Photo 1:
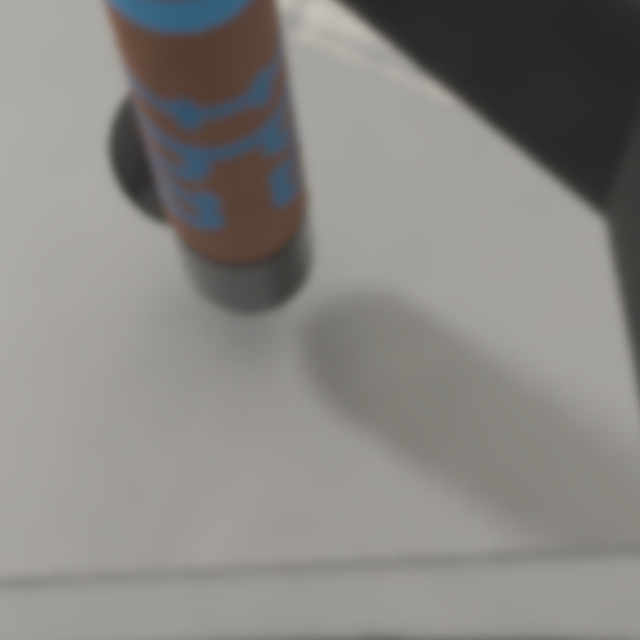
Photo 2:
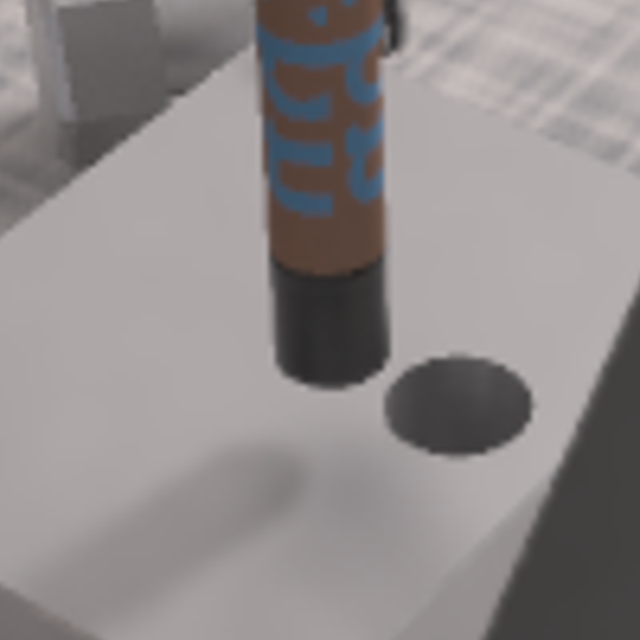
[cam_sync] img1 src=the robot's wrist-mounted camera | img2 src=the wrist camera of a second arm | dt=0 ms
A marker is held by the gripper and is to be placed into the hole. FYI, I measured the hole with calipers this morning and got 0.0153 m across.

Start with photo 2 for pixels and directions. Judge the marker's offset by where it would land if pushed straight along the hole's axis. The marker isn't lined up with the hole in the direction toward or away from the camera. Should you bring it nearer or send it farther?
Farther

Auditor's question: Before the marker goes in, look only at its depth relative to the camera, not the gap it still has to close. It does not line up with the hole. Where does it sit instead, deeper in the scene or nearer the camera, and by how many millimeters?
Nearer the camera, 1.6 mm

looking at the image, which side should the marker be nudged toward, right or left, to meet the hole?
right

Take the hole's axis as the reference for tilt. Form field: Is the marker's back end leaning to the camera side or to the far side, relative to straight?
The back end leans 5° to the far side.
